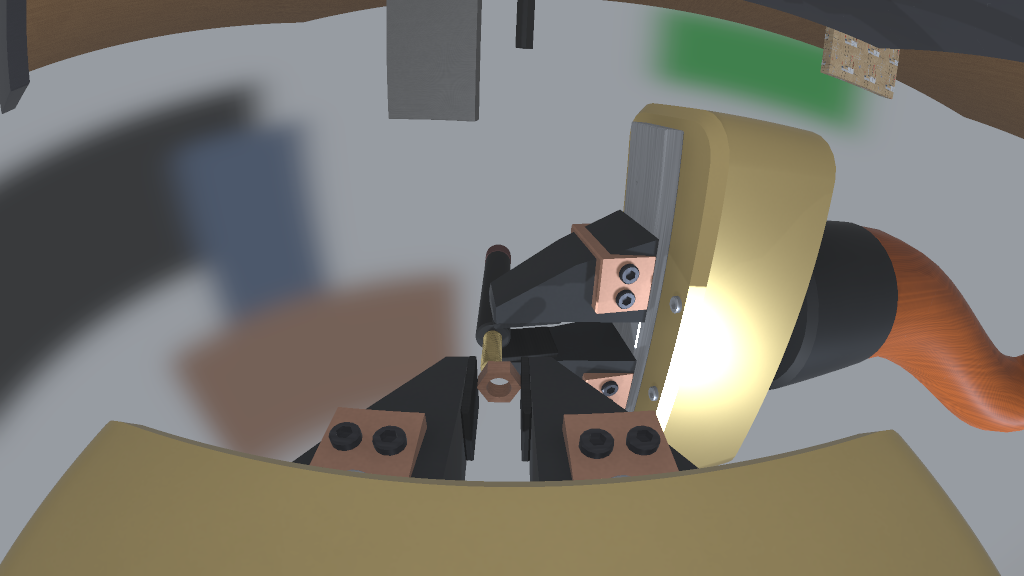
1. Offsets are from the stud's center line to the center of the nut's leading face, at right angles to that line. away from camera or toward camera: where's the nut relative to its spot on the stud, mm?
toward camera, 3.6 mm
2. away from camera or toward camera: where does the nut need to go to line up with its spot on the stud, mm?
away from camera, 3.6 mm
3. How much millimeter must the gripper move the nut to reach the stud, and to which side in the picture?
2.4 mm to the left
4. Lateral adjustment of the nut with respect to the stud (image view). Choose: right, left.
Left
